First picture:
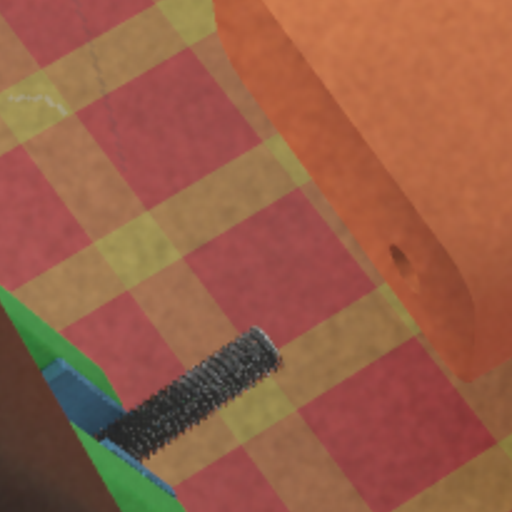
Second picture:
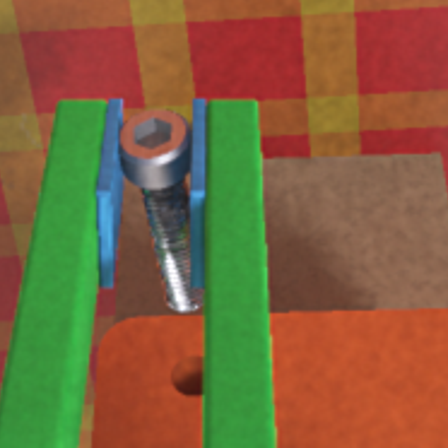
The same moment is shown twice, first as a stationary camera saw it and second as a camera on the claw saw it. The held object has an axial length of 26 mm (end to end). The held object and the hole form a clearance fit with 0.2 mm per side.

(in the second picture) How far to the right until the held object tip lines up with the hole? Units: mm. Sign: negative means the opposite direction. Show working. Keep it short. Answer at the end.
Leading end at (187, 294), hole at (194, 375)
Gap along the axis ≈ 15.1 mm
Pushed straight in, it lands at (194, 377)
Its miss has a component of 0.2 px to the left
Scale that way ≈ 8.56 px/mm
Offset = 0.2 / 8.56 = 0.0 mm
So: 0.0
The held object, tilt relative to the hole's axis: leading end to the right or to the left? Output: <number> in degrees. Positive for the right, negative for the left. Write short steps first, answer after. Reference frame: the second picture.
Leading end at (187, 294)
20 mm back along its center line: (160, 170)
If it were straight, that would be at (176, 170)
The difference has a component of 16.0 px to the left
At about 9.65 px/mm, that's 16.0 / 9.65 = 1.7 mm
Its tail end leans asin(1.7 / 20) = 5° that way, so its leading end points to the right
So: 5
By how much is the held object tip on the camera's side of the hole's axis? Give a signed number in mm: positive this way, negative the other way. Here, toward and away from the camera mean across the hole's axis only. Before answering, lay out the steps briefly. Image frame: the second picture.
The second picture: leading end at (187, 294), hole at (194, 375)
The first picture: leading end at (269, 346), hole at (405, 269)
Let g be the gap along the axis, d the offset away from the second picture's camera, and s the offset to the right in the second picture
s ≈ 0.0 mm
In the second picture it looks 8.5 mm out along the axis: 0.57 g + 0.82 d = 8.5
In the first picture it looks 14.6 mm out along the axis: 0.97 g + 0.22 d + 0.12 s = 14.6
Solving: g = 15.1 mm, d = -0.1 mm
So: 0.1
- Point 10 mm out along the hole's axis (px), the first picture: (315, 320)
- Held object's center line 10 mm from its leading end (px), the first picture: (181, 405)
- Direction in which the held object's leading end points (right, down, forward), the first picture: [0.80, -0.56, 0.24]
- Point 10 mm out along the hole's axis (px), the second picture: (189, 321)
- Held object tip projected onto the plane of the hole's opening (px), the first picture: (405, 268)
